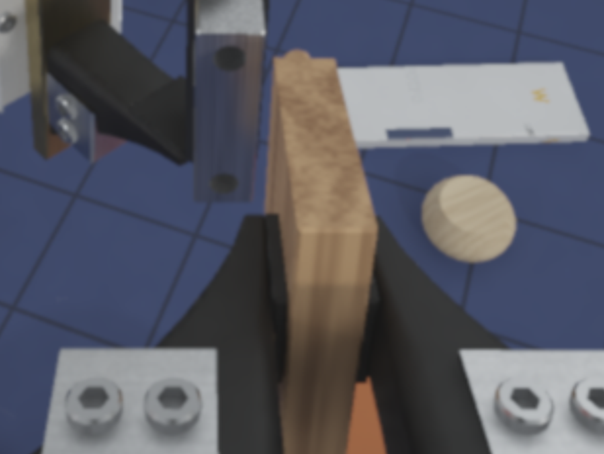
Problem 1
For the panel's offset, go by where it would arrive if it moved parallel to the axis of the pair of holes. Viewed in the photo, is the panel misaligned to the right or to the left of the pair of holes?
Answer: Right

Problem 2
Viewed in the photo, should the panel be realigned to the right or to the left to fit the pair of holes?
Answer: Left

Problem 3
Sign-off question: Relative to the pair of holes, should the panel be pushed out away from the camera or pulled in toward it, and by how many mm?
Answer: In toward the camera, 0.9 mm

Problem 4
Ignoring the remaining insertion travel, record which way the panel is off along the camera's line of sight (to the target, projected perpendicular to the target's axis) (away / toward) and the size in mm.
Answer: Away, 0.9 mm

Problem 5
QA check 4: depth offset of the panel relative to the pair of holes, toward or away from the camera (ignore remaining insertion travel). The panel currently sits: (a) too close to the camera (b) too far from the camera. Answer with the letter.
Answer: b

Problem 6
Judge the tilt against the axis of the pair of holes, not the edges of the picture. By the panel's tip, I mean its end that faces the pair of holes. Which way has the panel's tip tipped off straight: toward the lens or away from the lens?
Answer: Away from the lens, by 10°.
